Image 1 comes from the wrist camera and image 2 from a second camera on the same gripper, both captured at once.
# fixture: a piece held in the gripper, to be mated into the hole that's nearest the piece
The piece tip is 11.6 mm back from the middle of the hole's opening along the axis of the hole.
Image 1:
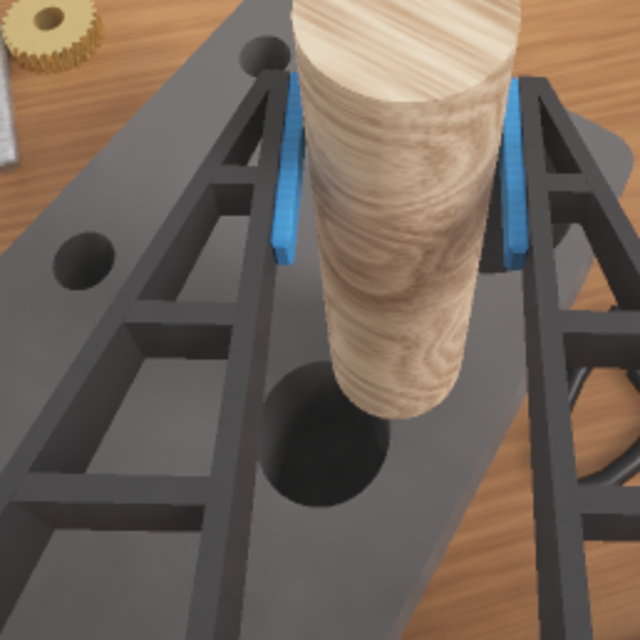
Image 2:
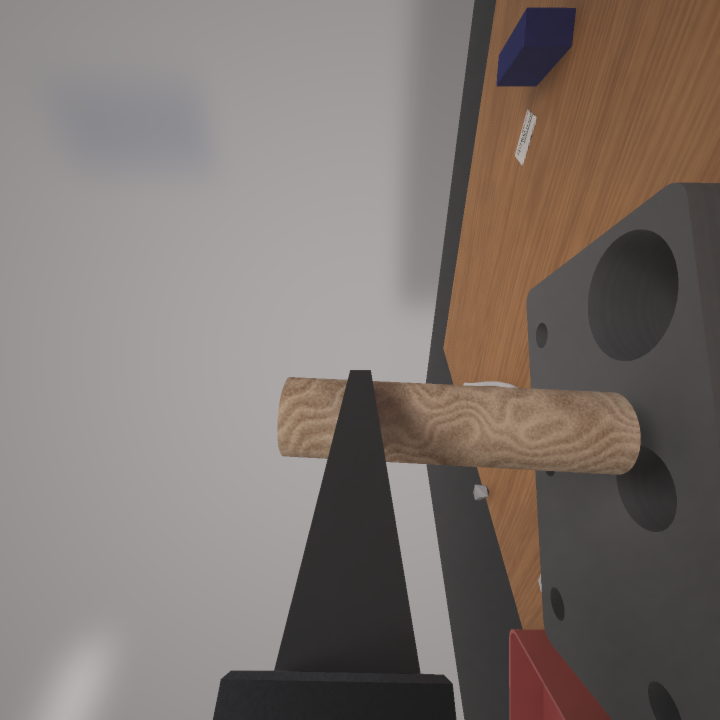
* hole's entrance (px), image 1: [323, 430]
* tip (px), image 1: [396, 349]
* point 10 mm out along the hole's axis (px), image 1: [320, 416]
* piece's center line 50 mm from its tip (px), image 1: [400, 220]
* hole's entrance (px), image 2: [643, 487]
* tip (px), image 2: [612, 432]
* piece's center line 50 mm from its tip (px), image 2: [443, 424]
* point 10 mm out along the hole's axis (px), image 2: [610, 486]
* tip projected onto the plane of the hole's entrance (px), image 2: [651, 433]
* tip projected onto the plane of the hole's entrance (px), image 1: [396, 368]

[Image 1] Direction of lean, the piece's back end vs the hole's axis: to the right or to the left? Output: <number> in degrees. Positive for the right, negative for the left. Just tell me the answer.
0.4

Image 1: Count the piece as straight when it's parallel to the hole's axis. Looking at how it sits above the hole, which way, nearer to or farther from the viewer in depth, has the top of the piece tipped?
Away from the viewer

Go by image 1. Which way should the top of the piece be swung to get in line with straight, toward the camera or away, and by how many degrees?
Toward the camera, 2.3°

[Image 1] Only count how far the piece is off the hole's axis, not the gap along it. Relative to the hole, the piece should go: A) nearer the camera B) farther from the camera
A

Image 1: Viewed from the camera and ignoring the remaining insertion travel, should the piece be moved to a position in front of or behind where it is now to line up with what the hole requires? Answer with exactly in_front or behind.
in_front

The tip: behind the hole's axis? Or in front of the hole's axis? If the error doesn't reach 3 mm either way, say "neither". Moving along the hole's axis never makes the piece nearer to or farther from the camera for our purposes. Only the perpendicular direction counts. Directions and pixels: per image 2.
in front

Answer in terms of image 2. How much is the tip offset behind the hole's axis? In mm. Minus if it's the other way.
-7
